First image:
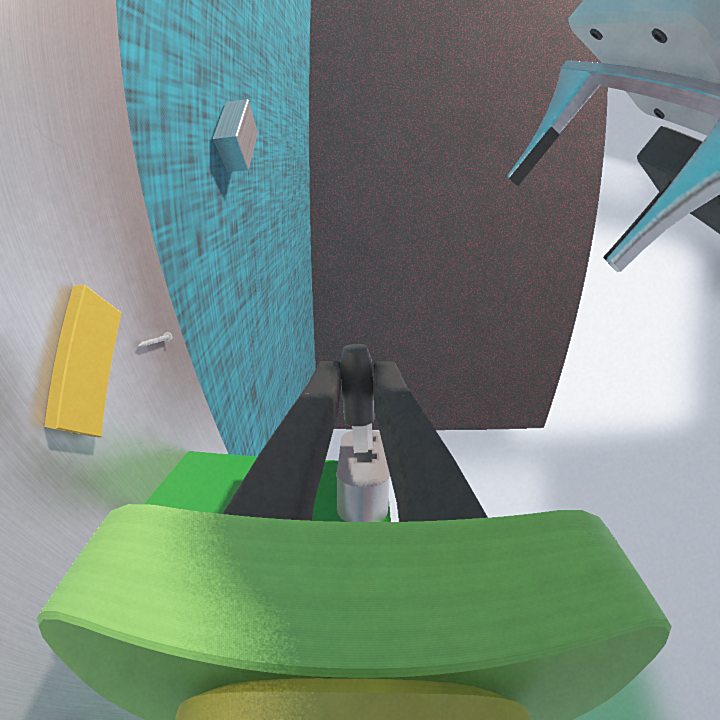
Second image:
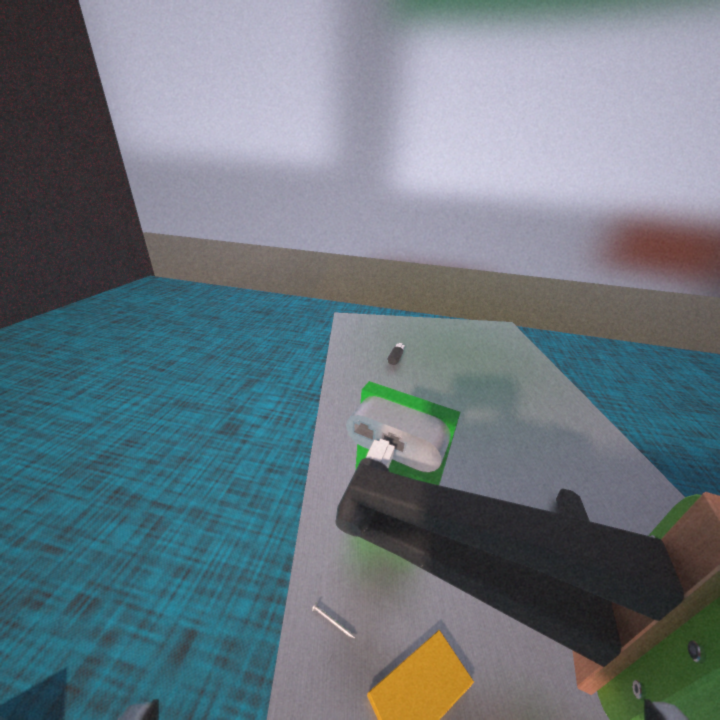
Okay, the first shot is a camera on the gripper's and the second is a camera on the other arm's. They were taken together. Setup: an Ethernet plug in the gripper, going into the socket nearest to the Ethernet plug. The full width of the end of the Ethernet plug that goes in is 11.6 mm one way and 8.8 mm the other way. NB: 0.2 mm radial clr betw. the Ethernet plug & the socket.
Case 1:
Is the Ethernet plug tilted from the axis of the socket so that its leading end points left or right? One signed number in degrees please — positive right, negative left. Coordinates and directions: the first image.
3.8

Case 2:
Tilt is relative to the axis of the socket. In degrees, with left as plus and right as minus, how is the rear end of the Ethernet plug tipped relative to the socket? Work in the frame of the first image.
+3.8°

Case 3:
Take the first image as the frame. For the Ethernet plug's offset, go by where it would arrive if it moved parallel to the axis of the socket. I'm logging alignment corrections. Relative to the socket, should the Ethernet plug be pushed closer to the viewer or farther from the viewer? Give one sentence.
It should be pushed closer to the viewer.

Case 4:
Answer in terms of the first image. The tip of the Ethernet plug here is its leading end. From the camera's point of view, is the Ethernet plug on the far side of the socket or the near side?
The far side

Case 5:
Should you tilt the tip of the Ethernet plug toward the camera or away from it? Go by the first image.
toward

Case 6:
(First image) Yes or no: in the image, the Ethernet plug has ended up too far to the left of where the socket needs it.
Yes

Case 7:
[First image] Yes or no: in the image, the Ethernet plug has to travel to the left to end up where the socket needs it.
No

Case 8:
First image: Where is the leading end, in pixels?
[361, 446]

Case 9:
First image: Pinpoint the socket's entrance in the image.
[364, 456]

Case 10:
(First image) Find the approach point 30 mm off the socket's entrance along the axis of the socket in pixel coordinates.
[366, 396]

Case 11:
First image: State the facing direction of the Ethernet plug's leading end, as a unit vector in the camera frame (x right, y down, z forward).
[0.05, 0.94, 0.33]

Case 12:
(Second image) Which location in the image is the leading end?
[384, 446]

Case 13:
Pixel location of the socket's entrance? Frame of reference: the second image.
[393, 443]

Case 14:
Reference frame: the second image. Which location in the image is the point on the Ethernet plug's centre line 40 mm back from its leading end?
[355, 510]

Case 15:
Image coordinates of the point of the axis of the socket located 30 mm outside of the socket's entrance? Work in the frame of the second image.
[370, 483]

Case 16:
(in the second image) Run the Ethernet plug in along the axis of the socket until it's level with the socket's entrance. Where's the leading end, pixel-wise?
[386, 443]

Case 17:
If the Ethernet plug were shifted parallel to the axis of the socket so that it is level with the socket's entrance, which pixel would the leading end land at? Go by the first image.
[360, 452]
